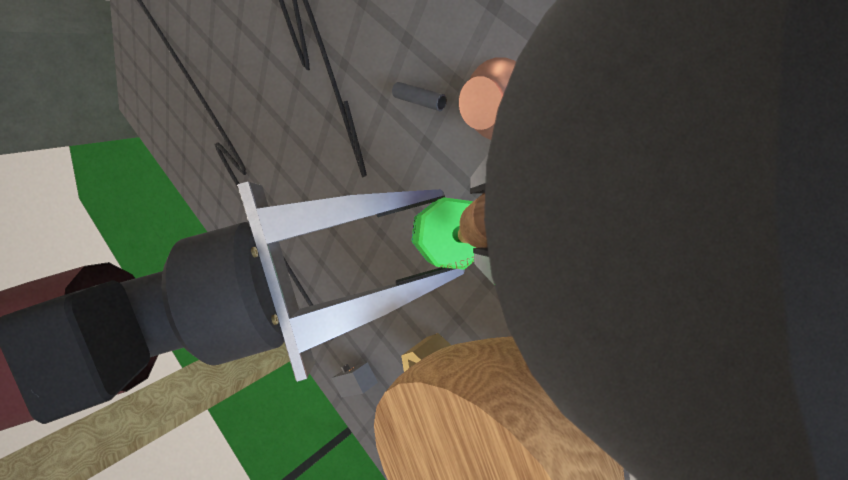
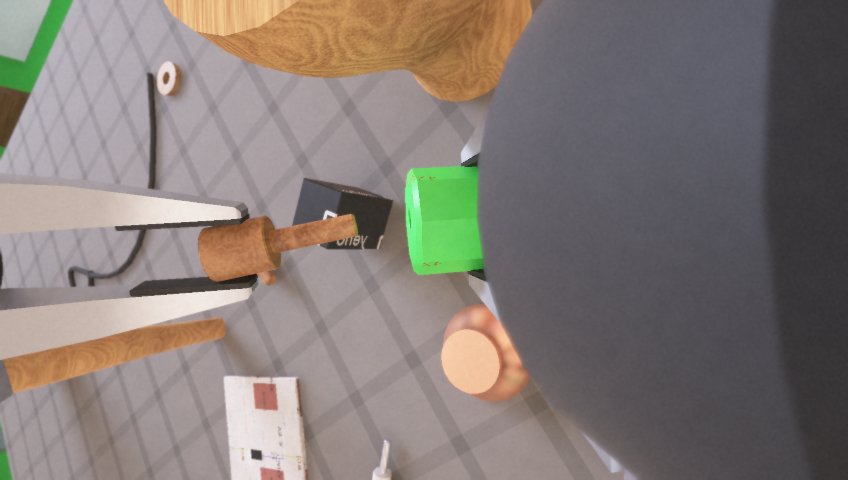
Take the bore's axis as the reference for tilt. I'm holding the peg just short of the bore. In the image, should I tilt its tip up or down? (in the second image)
Down
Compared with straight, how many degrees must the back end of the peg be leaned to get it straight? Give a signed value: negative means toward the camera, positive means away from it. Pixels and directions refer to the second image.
-2.0°
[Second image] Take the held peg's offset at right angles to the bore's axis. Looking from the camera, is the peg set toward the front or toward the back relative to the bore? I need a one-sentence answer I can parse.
It is set toward the front.
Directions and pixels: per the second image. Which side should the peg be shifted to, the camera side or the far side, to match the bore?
The far side, 1.6 mm.
